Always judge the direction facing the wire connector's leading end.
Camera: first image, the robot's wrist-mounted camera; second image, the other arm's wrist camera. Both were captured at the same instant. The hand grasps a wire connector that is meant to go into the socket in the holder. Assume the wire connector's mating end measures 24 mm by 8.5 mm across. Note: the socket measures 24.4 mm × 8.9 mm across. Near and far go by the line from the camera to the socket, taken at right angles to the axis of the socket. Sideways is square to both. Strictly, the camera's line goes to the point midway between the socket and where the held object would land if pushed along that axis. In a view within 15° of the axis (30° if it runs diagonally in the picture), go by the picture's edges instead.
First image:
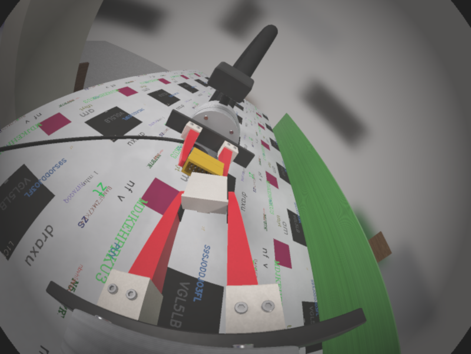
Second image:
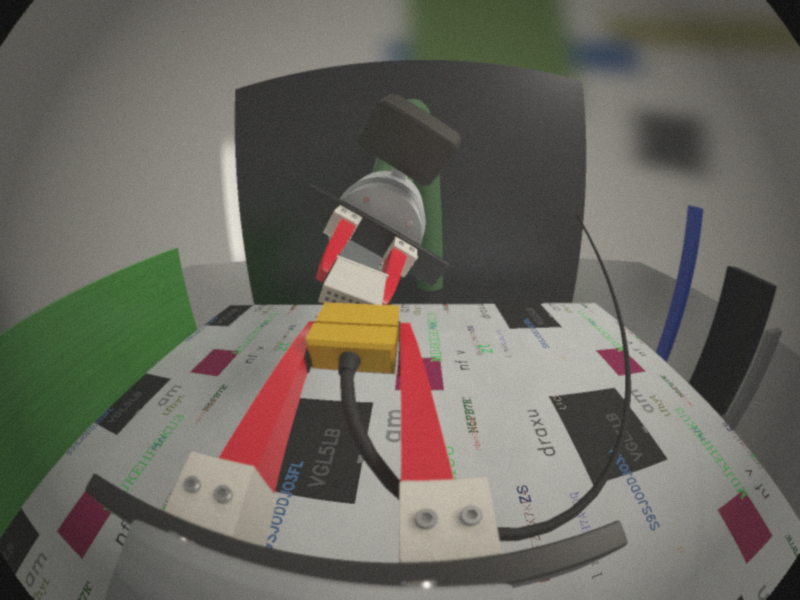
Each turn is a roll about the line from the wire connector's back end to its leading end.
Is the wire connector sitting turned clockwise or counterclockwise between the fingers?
Counterclockwise
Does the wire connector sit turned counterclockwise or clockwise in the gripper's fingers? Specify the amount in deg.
8 degrees counterclockwise
